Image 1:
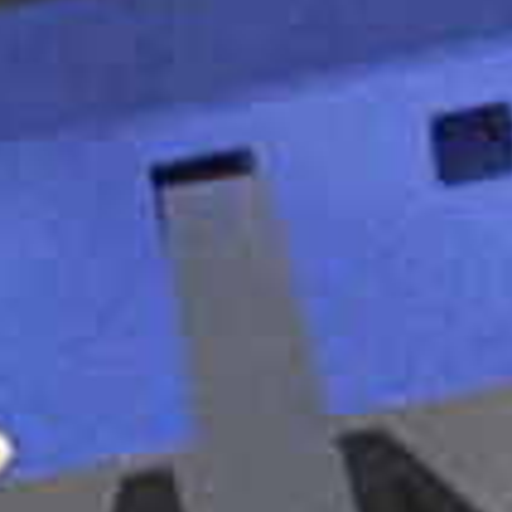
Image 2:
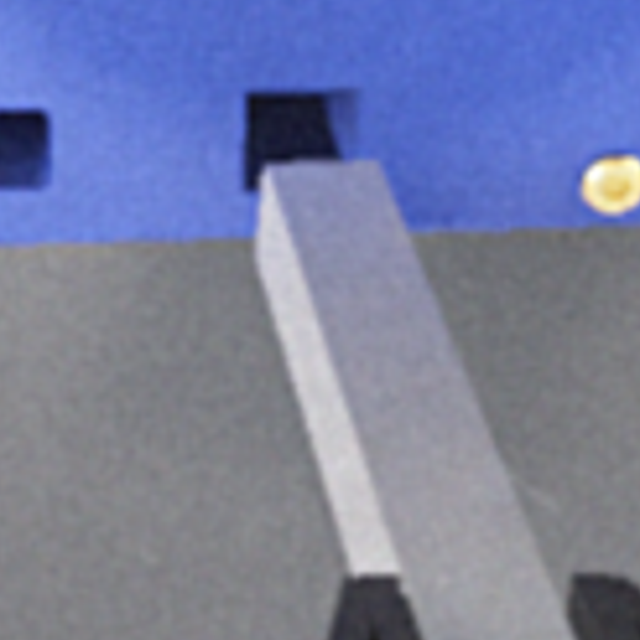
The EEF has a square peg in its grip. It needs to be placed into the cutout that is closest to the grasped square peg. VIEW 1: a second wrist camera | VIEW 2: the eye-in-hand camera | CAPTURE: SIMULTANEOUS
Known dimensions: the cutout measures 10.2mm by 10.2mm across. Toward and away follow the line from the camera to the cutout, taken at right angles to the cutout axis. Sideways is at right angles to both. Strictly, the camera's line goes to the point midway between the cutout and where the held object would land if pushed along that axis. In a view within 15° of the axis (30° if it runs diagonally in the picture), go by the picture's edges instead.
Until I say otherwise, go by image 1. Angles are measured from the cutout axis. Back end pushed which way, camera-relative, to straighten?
Away from the camera.
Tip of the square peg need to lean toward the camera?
Yes
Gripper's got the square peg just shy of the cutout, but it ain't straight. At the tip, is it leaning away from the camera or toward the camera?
Away
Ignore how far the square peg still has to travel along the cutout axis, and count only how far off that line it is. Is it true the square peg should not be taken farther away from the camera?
No
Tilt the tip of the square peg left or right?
Left
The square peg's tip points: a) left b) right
b
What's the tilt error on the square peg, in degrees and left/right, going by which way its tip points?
2.5° right
